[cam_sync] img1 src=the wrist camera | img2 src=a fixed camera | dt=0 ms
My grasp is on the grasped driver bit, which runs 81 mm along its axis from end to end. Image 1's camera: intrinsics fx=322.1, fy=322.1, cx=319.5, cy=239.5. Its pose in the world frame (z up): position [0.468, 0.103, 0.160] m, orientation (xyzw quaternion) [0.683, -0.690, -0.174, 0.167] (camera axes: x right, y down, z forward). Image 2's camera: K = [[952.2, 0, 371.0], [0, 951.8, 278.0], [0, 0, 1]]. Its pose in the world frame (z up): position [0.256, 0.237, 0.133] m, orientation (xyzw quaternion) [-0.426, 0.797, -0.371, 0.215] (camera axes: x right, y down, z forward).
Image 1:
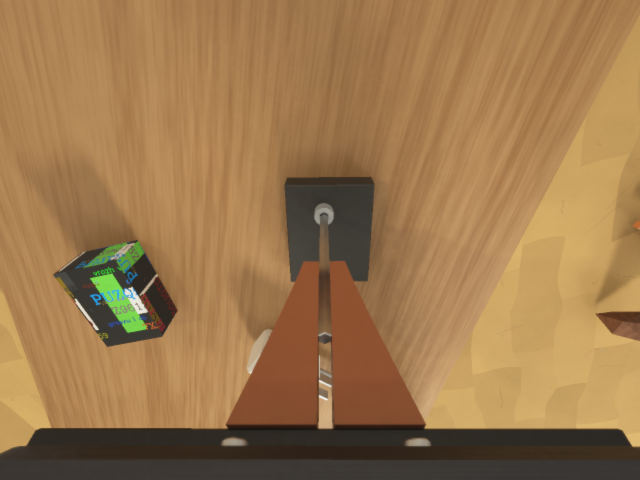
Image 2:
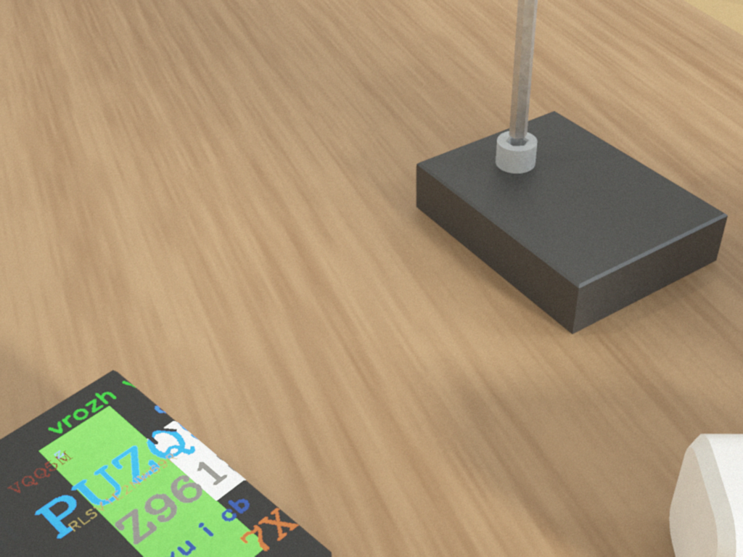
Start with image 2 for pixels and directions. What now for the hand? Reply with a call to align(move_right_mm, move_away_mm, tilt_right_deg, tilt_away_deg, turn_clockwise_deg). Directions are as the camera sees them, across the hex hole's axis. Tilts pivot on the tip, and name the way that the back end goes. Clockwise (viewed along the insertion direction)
align(-0.1, 0.1, 0, 0, 0)
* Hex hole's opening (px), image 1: (324, 216)
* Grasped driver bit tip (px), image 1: (323, 218)
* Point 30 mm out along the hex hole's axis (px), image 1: (324, 246)
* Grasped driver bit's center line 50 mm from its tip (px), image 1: (324, 274)
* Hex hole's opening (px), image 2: (517, 140)
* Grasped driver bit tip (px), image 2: (517, 135)
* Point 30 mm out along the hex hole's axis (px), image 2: (526, 21)
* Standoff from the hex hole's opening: 1.5 mm
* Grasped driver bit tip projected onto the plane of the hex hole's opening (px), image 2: (517, 140)
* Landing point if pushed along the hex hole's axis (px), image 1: (323, 217)
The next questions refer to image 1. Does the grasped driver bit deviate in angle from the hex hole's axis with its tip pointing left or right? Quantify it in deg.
0 degrees
